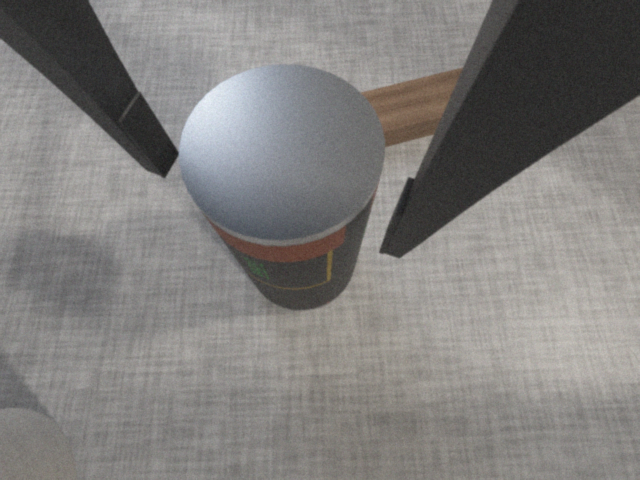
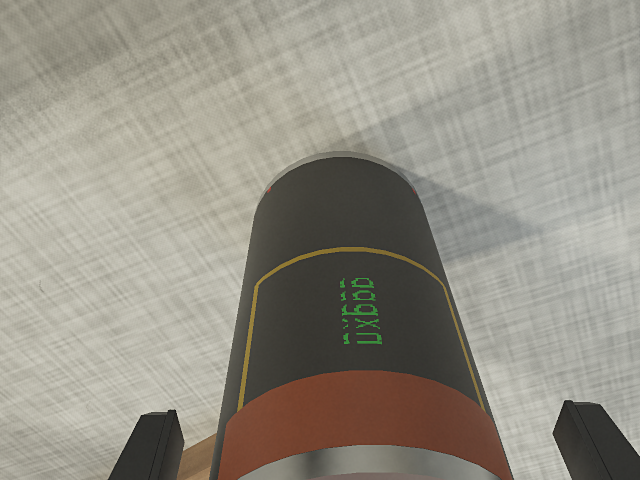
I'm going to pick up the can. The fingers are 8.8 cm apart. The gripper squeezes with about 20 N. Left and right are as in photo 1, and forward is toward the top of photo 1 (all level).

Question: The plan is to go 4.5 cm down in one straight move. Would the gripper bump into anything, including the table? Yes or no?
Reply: No
